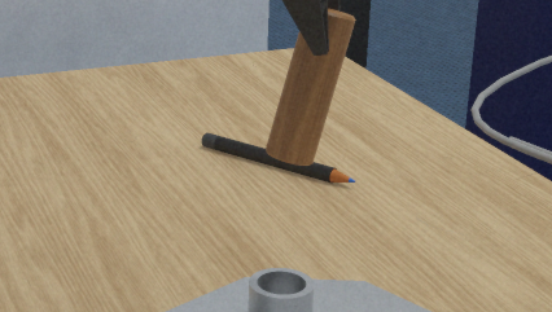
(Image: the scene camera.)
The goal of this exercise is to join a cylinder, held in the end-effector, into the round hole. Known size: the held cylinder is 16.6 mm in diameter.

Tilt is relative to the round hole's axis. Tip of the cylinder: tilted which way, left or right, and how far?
13° to the left

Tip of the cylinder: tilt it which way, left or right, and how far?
13° to the right

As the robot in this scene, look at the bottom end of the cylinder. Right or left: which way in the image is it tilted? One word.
left

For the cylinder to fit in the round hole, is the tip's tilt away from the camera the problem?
No

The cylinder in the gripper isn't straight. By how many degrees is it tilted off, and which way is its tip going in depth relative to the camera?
10°, tip toward the camera

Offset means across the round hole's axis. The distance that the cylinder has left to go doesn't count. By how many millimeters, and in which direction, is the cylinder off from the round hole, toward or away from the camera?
7.2 mm away from the camera

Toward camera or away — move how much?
7.2 mm toward the camera.

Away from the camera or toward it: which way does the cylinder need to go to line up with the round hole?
toward
